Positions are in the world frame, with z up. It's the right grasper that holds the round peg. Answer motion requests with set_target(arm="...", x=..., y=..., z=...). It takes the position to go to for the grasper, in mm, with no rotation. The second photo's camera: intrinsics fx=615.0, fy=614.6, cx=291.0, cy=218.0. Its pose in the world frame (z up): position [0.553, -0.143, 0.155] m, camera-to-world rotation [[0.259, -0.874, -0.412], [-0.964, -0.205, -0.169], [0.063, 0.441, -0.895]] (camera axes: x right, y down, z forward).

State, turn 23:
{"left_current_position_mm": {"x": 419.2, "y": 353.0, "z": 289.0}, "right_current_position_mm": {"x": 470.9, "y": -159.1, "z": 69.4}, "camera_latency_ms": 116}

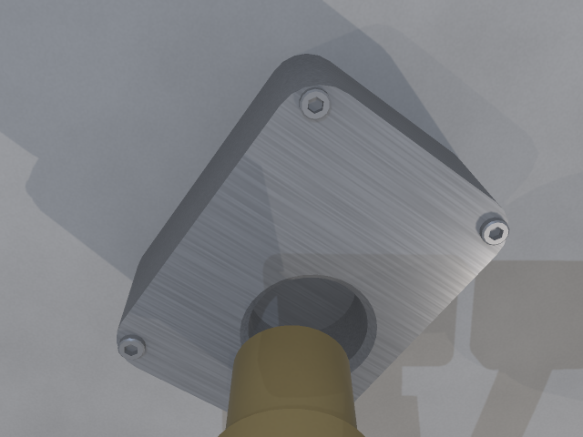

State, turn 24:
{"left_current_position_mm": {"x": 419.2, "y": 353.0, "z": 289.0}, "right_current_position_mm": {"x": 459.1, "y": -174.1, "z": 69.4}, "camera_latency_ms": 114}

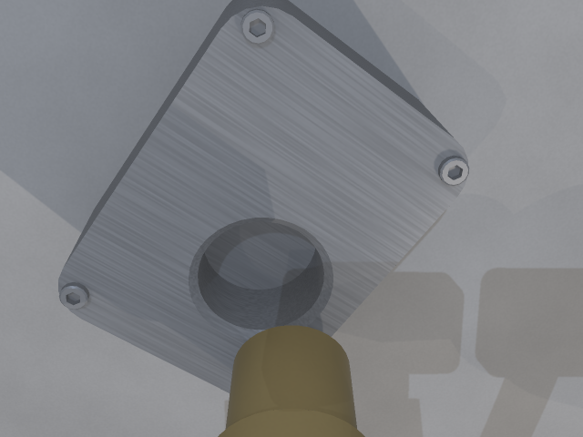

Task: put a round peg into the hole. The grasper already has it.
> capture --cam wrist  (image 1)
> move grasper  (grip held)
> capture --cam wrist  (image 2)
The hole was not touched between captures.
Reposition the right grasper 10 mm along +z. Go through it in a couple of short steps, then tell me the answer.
Now at {"x": 459.1, "y": -174.1, "z": 69.4}
Move by {"x": 0.0, "y": 0.0, "z": 10.0}
x: 459.1 + 0.0 = 459.1
y: -174.1 + 0.0 = -174.1
z: 69.4 + 10.0 = 79.4
Final answer: set_target(arm="right", x=459.1, y=-174.1, z=79.4)
